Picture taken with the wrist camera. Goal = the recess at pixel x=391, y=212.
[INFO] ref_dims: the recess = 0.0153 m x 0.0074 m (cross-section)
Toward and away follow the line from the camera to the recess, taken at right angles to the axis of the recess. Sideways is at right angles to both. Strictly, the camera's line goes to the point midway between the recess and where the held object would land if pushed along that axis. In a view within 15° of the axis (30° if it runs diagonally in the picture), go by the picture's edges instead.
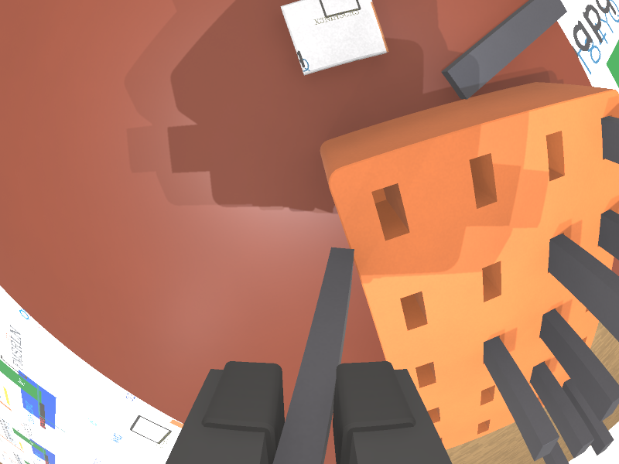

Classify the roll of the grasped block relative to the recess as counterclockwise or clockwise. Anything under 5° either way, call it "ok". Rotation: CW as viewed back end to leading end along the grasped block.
Clockwise
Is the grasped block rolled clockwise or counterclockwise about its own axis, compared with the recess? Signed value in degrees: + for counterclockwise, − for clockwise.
-20
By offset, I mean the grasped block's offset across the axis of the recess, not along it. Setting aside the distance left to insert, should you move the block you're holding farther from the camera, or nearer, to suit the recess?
Nearer
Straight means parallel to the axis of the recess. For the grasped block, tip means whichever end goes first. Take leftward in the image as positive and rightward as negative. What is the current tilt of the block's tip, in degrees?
-12°
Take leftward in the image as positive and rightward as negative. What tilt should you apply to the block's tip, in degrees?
12°
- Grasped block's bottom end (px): x=341, y=269
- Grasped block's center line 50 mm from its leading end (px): x=309, y=430
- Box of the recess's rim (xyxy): [371, 183, 409, 240]
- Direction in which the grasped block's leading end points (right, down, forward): [0.18, -0.44, 0.88]
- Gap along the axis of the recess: 1.1 mm
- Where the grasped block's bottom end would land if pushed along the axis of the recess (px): x=341, y=267
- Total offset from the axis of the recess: 21.3 mm
